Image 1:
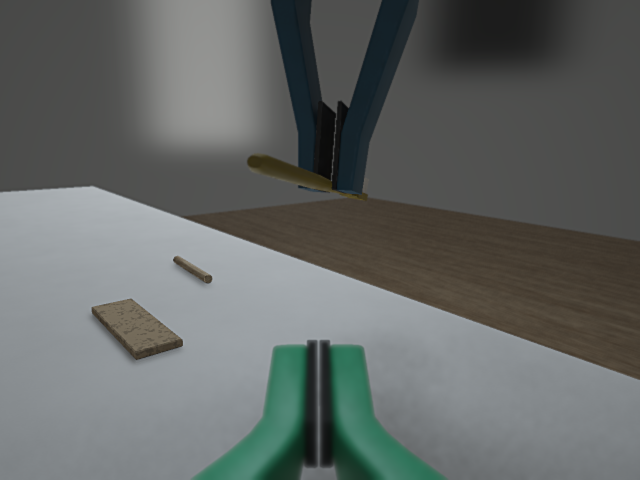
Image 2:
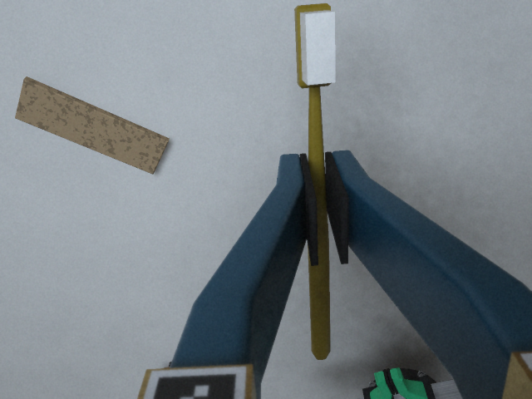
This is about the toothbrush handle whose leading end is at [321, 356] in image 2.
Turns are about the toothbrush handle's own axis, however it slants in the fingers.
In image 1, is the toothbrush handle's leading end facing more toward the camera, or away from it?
Toward

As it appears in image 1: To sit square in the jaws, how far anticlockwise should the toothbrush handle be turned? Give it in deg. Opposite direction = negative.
7

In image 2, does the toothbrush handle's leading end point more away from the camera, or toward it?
Away
